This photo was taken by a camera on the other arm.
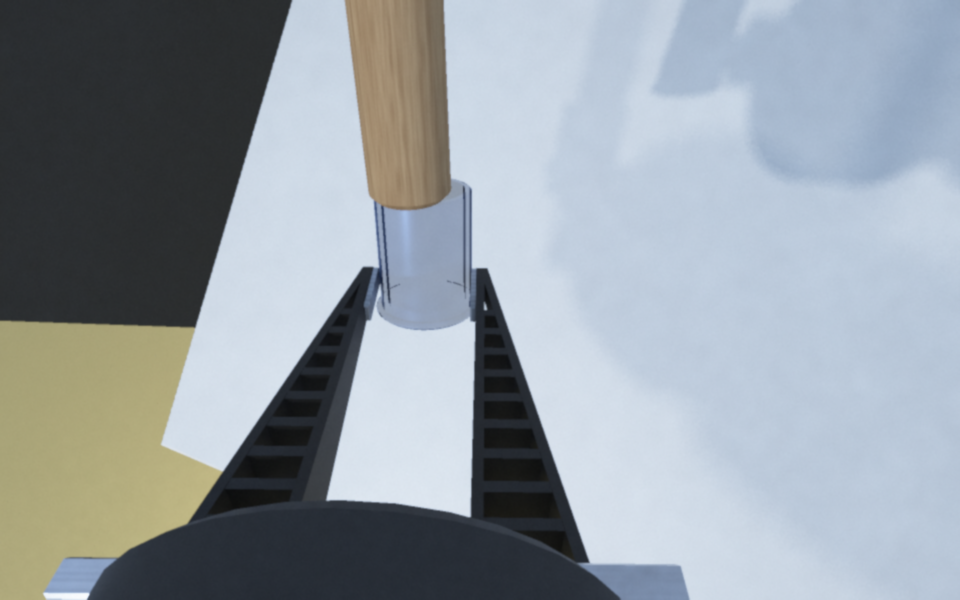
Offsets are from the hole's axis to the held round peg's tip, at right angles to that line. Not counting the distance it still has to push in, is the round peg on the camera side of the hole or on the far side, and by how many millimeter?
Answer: On the camera side, 9 mm.
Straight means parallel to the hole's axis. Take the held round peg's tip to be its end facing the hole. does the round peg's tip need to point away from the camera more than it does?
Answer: no
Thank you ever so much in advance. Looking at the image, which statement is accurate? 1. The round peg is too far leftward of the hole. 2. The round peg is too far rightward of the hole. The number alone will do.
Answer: 1
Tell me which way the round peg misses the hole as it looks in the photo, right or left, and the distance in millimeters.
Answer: Left, 3 millimeters
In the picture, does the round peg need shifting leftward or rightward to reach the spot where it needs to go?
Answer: It needs shifting rightward.
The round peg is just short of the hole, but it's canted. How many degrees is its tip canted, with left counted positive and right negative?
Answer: -2°
